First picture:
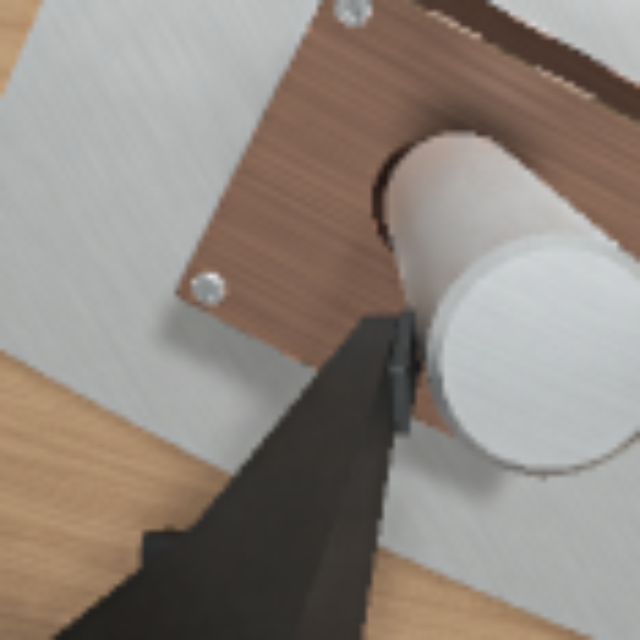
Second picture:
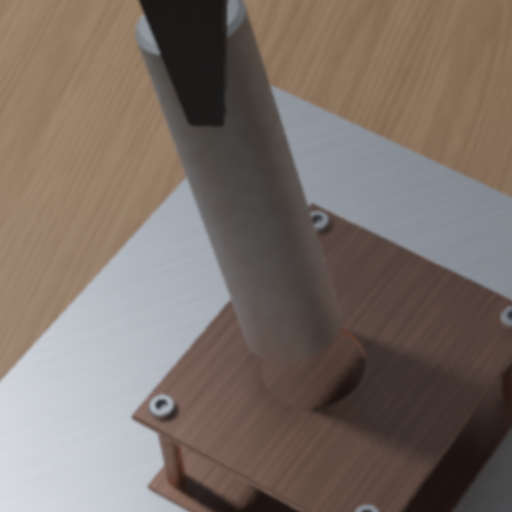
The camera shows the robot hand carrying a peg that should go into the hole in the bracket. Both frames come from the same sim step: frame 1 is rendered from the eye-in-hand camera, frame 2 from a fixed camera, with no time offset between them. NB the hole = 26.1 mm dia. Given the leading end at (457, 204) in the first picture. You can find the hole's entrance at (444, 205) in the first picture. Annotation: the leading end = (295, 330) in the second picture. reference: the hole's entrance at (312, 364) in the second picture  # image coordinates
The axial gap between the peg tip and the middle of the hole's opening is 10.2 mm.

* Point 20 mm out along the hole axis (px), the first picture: (436, 248)
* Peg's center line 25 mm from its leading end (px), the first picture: (473, 230)
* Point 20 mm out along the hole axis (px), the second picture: (308, 316)
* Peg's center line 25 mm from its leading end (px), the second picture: (270, 256)
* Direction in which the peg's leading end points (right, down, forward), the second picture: [0.18, 0.73, 0.66]
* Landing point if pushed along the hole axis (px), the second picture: (298, 354)
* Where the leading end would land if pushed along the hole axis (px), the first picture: (460, 184)
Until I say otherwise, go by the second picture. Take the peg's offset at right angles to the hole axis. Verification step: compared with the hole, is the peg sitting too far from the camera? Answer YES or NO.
YES
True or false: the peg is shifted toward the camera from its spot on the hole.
False
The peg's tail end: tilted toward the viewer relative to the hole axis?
No
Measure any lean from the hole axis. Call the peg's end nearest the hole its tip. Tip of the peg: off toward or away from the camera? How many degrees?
Toward, 11°
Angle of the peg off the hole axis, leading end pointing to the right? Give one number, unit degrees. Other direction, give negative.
9
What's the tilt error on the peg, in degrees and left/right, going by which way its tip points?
9° right
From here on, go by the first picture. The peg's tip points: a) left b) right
a
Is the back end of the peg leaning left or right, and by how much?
Right, 7°
